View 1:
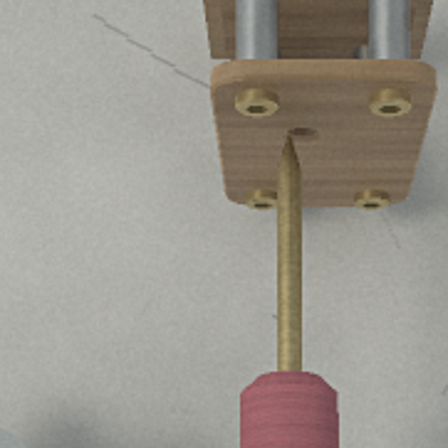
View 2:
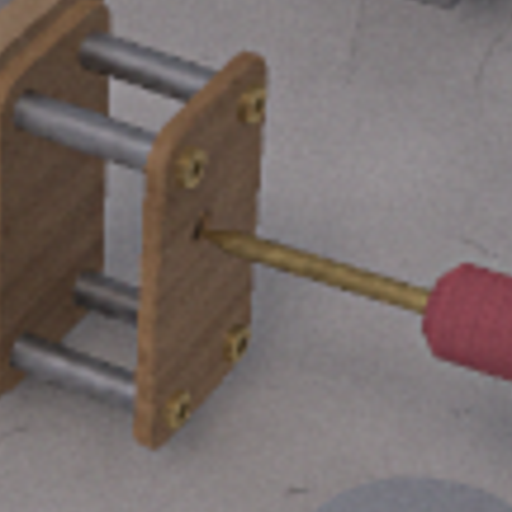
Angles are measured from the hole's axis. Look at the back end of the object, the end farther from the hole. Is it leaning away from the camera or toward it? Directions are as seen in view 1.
Toward it
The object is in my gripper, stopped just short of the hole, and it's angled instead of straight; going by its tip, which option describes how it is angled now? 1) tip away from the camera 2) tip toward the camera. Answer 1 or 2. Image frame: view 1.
1
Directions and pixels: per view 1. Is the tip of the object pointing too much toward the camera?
No
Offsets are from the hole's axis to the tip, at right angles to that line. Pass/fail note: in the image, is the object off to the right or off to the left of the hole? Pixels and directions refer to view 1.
Off to the left
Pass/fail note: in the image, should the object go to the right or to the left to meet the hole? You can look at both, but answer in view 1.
To the right
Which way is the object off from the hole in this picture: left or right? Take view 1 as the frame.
left
